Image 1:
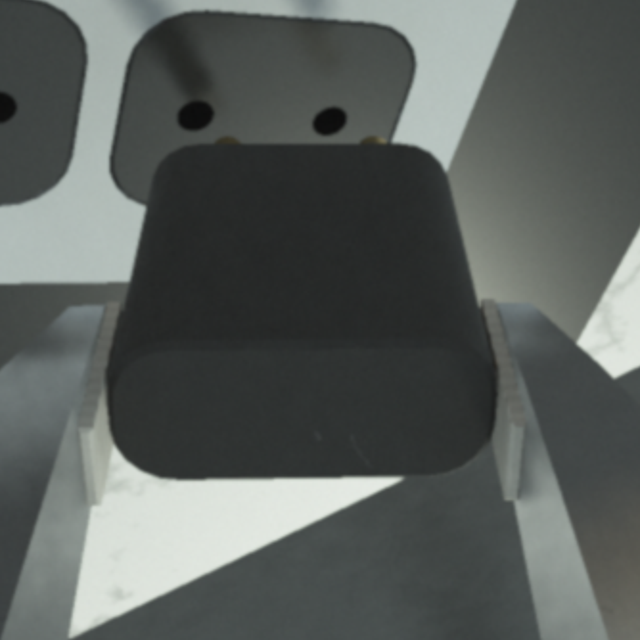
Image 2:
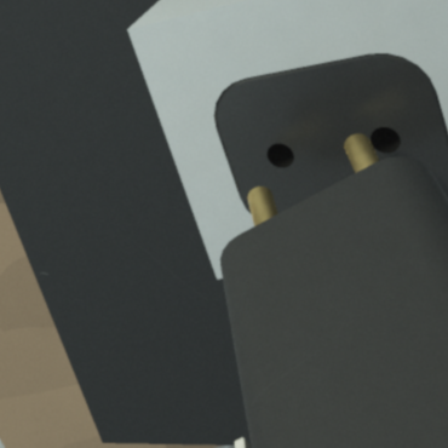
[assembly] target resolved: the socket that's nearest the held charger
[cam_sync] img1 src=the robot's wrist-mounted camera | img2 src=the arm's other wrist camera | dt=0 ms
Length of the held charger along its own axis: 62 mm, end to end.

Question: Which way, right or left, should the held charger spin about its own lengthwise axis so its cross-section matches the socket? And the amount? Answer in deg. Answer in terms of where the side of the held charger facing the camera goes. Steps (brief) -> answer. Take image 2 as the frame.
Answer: Across its tip, its midline runs from [249, 200] to [367, 136]
Matched to the socket, that would run from [243, 190] to [372, 148]
So it's rolled about 13° left
=> right, 13 degrees

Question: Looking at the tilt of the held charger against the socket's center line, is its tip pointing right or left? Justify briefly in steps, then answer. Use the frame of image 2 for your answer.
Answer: Tip at [307, 169]
50 mm back along its center line: [396, 419]
If it were straight, that would be at [233, 365]
The difference has a component of 175.9 px right
At about 8.93 px/mm, that's 175.9 / 8.93 = 19.7 mm
Its tail end leans asin(19.7 / 50) = 23° that way, so its tip points left
=> left

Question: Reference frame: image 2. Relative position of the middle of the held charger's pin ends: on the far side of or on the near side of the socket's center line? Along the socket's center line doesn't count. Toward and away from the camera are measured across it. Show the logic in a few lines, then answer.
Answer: Image 2: tip at [307, 169], socket at [331, 148]
Image 1: tip at [300, 150], socket at [264, 118]
Let g be the gap along the axis, d the offset away from image 2's camera, and s the offset to the right in image 2
s ≈ -2.6 mm
In image 2 it looks 4.8 mm out along the axis: 0.48 g + 0.88 d + 0.02 s = 4.8
In image 1 it looks 5.5 mm out along the axis: 0.65 g - 0.33 d - 0.68 s = 5.5
Solving: g = 6.7 mm, d = 1.9 mm
=> far side

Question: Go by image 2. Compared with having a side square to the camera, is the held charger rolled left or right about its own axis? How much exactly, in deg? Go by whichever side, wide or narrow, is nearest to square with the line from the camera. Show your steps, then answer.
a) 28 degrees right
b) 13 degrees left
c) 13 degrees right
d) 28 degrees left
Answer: Across its tip, its midline runs from [249, 200] to [367, 136]
Square to the camera, that would run from [243, 189] to [373, 148]
So it's rolled about 13° left
=> b

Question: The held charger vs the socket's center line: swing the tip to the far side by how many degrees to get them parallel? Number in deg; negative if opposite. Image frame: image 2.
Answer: 1

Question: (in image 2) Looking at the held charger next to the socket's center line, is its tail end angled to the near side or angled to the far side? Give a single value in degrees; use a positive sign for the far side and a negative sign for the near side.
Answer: 1
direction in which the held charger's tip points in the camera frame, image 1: [-0.04, -0.53, 0.85]
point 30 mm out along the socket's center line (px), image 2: [299, 240]
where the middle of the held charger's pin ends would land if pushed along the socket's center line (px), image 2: [314, 151]
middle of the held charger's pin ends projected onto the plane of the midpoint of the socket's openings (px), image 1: [287, 118]

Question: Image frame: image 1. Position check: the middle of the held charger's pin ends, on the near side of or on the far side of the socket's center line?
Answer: far side
